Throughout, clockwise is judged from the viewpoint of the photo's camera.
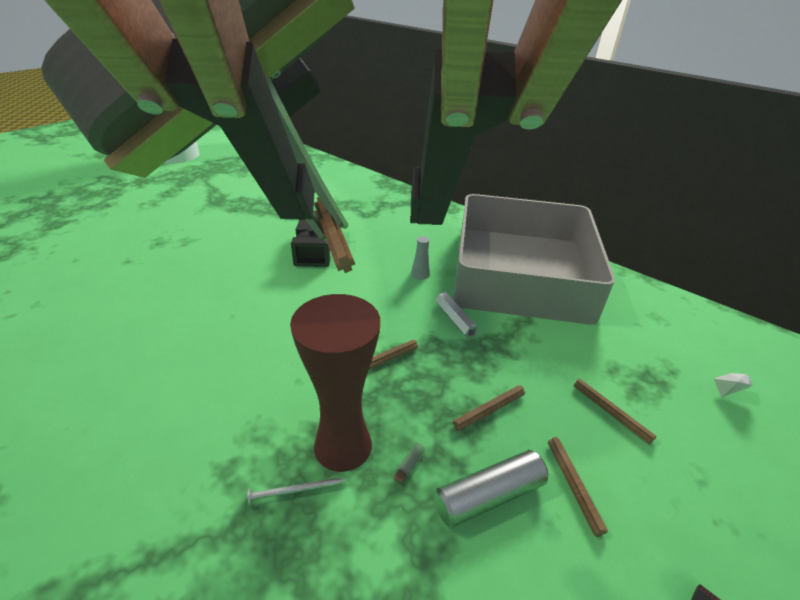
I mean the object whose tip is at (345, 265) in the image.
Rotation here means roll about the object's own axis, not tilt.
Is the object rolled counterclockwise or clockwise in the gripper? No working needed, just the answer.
clockwise

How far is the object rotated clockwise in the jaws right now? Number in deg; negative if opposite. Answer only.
16
